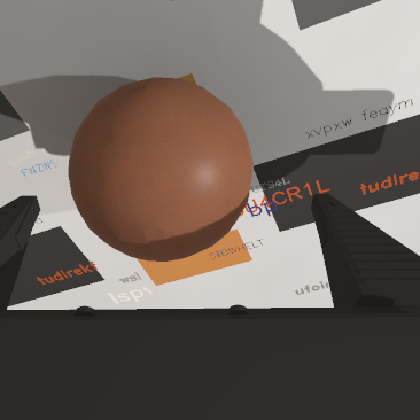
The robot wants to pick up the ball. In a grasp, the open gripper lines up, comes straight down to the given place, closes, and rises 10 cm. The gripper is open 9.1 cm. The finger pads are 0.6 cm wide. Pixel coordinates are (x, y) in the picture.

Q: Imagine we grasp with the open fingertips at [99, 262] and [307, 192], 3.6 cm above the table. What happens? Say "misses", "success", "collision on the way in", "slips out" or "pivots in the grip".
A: slips out
